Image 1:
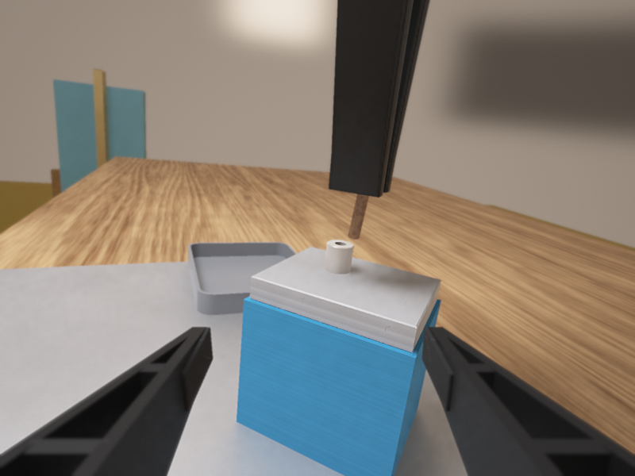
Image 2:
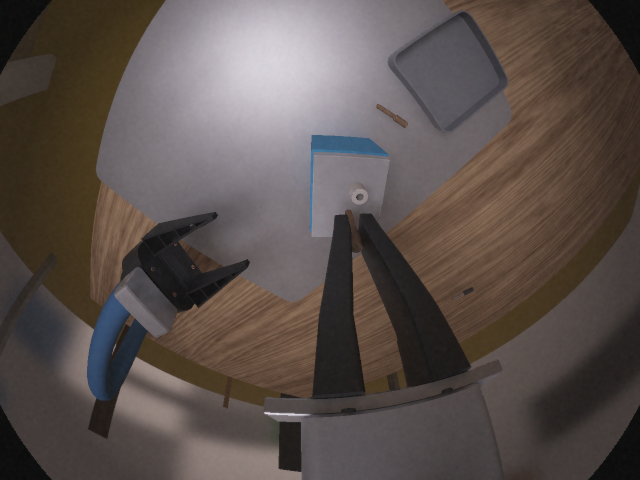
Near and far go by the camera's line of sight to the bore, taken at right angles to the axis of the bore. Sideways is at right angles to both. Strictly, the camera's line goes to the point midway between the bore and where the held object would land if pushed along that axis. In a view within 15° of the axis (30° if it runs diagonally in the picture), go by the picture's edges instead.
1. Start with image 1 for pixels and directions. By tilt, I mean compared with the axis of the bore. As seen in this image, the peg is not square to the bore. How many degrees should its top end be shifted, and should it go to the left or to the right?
5 degrees, to the left

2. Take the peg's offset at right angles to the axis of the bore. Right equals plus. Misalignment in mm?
6 mm

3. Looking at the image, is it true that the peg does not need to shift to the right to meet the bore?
Yes

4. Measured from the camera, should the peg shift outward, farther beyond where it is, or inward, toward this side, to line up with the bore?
Outward

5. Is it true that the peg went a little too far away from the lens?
No

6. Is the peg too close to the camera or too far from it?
Too close
